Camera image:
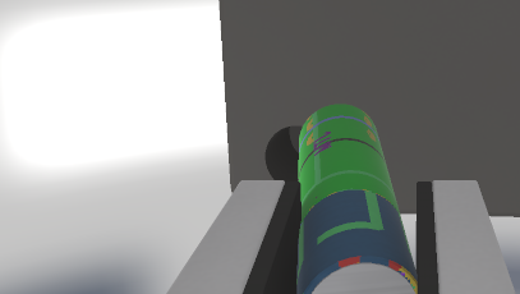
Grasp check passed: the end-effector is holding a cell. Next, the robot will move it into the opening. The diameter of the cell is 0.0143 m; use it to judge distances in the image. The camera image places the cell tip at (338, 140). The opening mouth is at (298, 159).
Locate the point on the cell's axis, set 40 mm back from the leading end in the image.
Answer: (355, 265)
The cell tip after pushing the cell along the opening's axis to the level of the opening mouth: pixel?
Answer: (360, 109)
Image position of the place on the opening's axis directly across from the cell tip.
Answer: (267, 196)
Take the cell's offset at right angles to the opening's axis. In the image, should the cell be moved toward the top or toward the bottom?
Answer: Bottom
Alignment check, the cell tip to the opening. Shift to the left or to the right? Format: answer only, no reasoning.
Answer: left
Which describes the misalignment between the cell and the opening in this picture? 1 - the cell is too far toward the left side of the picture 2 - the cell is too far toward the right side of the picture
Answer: 2
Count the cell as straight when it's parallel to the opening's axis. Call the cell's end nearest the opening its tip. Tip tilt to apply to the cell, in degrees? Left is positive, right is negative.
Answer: -16°
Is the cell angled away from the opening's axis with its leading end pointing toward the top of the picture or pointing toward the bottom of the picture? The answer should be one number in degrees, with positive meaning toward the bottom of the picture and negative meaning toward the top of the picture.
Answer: -4
